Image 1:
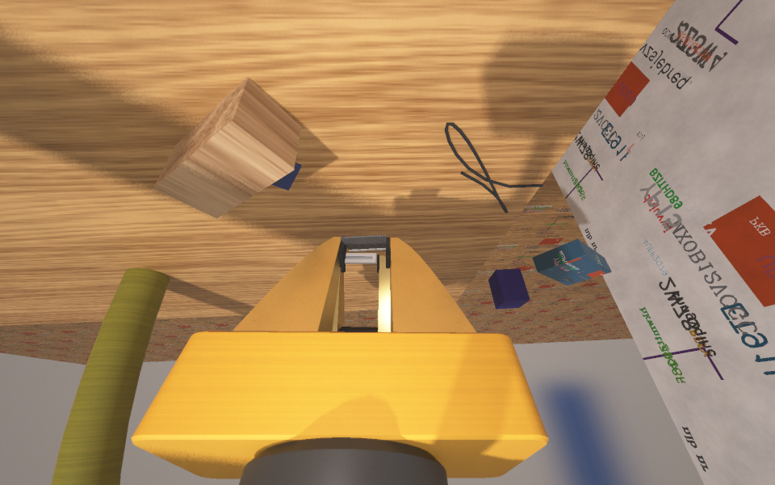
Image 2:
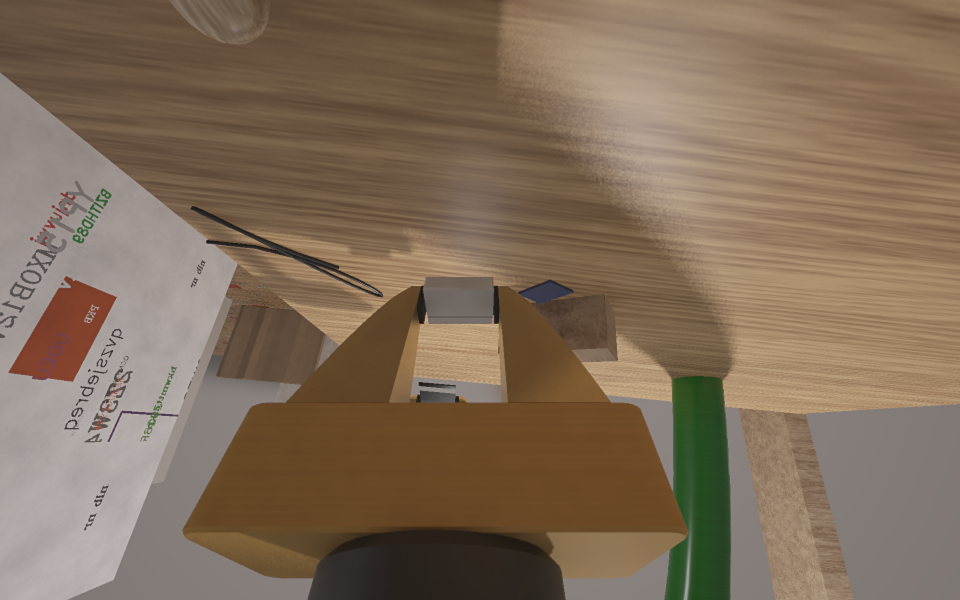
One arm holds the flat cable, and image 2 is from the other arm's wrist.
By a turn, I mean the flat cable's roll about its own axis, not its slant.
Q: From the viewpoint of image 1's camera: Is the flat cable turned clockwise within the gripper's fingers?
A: No

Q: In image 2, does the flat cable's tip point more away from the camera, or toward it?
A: Toward
